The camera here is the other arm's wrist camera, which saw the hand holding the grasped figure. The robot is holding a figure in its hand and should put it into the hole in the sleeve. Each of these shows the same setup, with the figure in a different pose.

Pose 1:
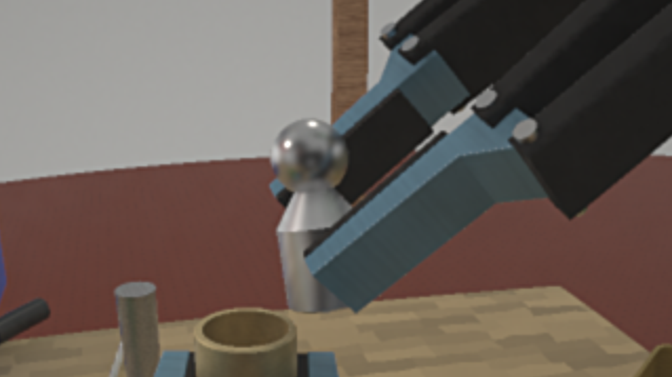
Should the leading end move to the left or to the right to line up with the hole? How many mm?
left, 18.7 mm
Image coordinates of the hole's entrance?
(245, 328)

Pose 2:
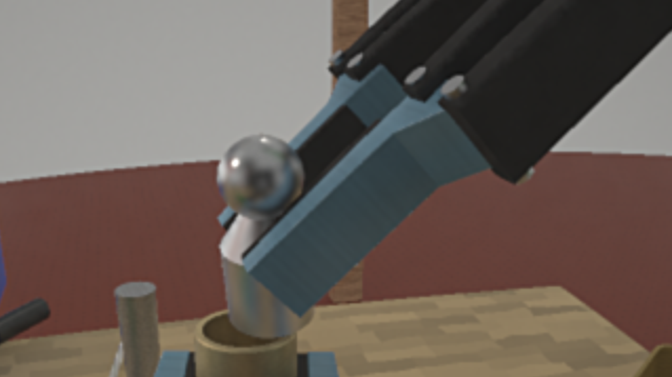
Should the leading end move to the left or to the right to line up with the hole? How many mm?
left, 5.8 mm
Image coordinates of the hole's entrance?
(245, 328)

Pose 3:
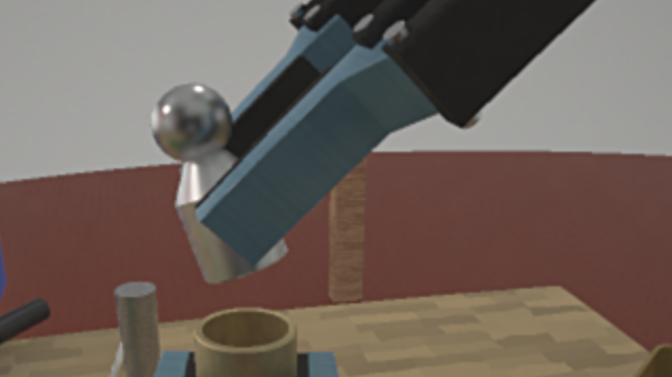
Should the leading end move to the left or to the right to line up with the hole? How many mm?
left, 0.6 mm
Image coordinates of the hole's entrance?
(245, 328)

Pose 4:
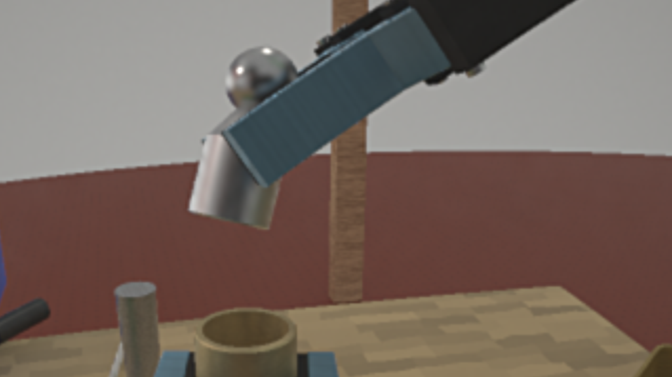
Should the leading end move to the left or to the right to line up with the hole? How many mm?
right, 3.2 mm
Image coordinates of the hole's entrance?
(245, 328)

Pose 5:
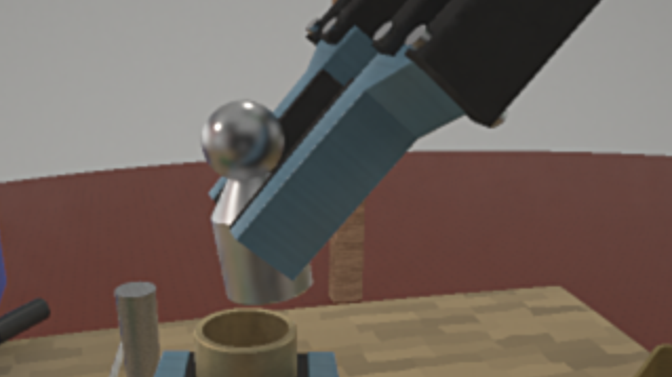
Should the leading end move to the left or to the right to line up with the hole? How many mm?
left, 5.5 mm
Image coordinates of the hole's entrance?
(245, 328)

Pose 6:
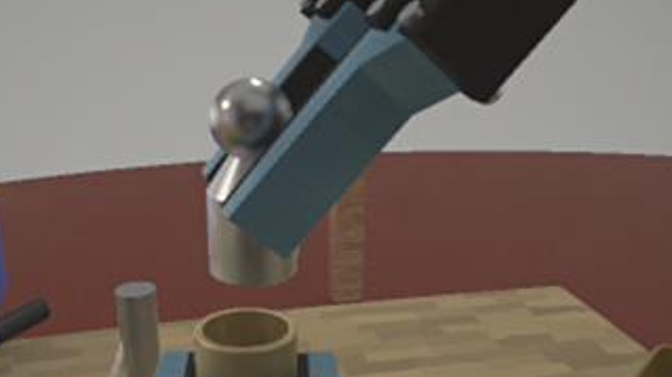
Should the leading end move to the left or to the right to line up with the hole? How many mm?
left, 2.0 mm
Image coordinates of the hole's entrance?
(245, 328)

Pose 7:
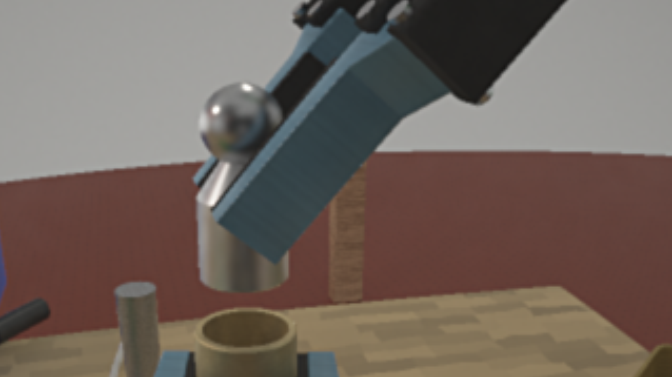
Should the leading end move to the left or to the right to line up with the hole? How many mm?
0.0 mm
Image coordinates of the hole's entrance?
(245, 328)

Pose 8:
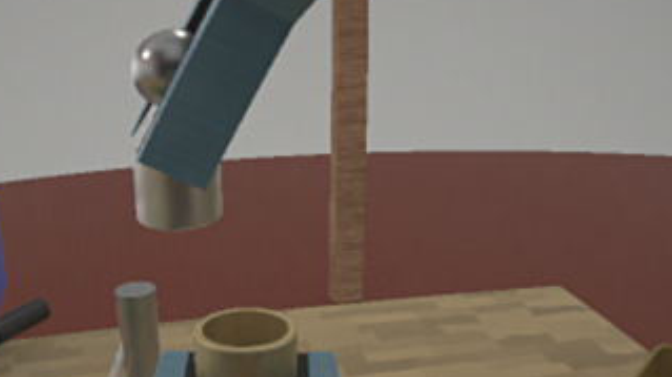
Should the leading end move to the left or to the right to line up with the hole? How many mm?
right, 13.4 mm
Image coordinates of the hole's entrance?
(245, 328)
